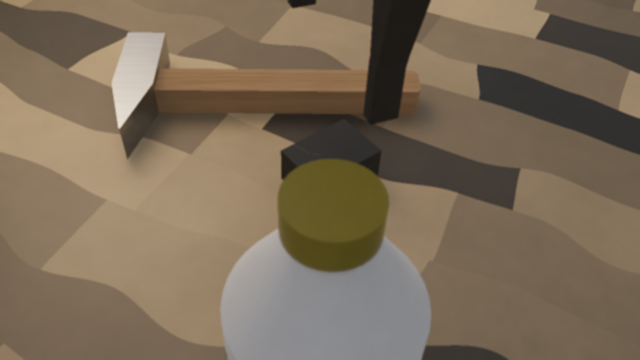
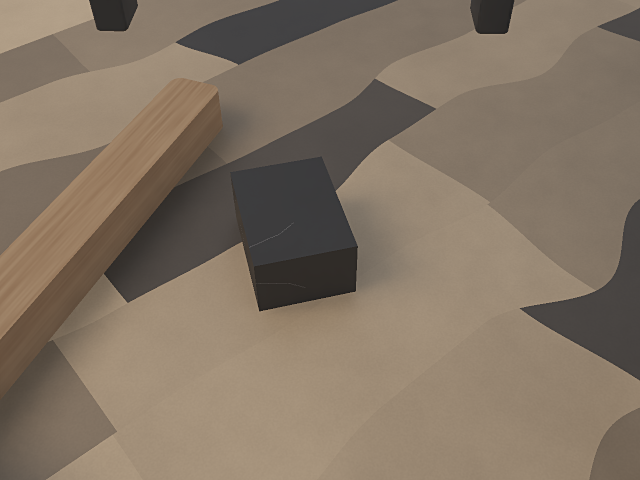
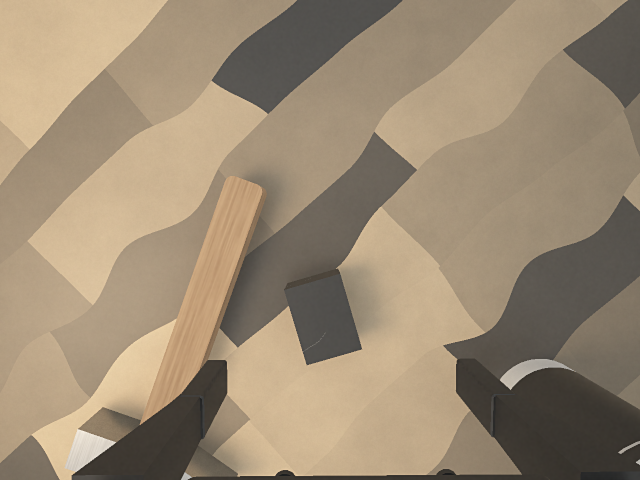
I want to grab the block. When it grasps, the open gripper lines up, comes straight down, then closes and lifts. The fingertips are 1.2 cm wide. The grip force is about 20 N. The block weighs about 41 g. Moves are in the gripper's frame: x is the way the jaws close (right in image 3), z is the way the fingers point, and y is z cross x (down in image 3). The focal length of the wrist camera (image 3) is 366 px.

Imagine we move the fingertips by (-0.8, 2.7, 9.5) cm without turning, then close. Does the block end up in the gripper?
No

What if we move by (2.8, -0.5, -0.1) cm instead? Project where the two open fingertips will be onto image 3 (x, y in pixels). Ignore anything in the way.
(293, 366) and (523, 365)

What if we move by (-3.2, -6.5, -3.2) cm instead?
(99, 224) and (398, 223)

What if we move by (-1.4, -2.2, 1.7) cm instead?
(205, 313) and (412, 313)
